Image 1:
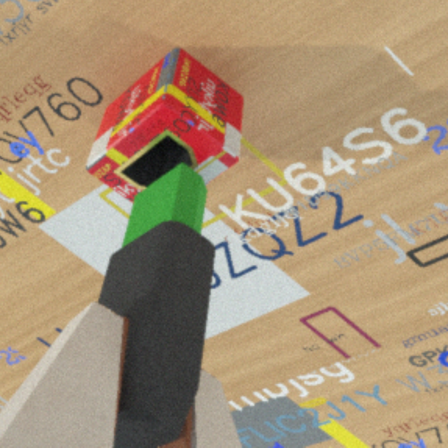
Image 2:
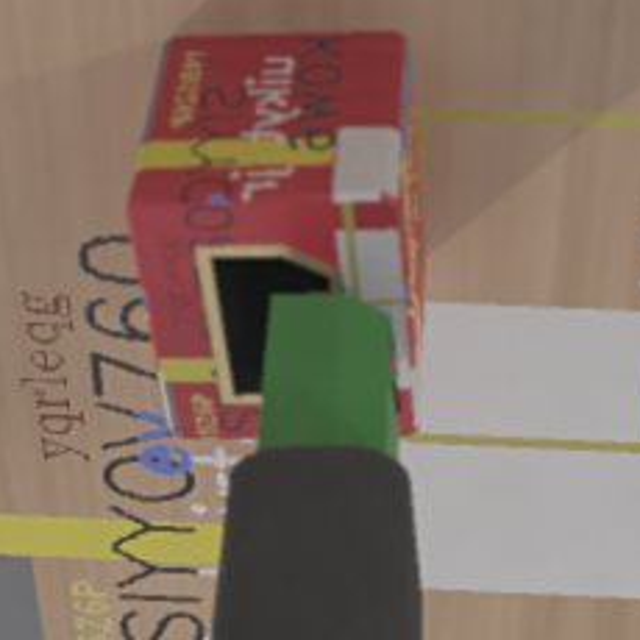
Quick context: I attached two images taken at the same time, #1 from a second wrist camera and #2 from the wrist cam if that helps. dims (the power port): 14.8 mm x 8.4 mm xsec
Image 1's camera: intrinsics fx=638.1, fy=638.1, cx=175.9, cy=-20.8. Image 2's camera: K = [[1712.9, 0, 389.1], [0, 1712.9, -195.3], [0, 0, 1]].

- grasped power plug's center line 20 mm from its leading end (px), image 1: [154, 287]
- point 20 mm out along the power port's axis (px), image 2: [248, 580]
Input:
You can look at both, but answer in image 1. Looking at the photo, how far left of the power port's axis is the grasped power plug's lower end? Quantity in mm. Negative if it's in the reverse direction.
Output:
-3.7
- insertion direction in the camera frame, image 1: [0.14, -0.50, 0.85]
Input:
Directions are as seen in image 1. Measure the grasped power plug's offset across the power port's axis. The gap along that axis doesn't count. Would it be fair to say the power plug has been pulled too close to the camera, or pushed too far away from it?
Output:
pushed
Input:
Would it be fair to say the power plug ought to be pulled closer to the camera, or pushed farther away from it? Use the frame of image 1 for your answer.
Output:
pulled
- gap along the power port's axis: 2.7 mm
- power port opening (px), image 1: [159, 165]
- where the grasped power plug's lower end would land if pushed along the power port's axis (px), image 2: [341, 329]
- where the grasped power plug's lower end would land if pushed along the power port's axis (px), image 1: [176, 179]
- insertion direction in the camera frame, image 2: [0.04, -0.53, 0.84]
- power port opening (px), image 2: [278, 327]
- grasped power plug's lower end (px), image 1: [174, 189]
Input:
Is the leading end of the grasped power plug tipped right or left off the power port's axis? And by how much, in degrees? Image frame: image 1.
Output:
right, 1°
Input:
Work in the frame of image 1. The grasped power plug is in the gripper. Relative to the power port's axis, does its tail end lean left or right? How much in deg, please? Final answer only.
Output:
left, 1°
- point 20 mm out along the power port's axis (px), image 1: [139, 256]
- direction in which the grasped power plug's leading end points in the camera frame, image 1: [0.16, -0.53, 0.83]
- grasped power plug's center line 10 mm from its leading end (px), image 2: [331, 484]
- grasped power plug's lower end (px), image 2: [339, 358]
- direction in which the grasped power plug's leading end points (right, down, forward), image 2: [0.03, -0.57, 0.82]
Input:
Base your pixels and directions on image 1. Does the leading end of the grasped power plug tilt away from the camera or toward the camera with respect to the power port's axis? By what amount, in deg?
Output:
toward, 2°
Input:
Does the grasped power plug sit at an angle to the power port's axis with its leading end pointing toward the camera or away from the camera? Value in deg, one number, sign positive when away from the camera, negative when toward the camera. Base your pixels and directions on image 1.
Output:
-2
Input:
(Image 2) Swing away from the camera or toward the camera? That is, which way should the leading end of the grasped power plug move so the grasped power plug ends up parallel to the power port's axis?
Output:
away
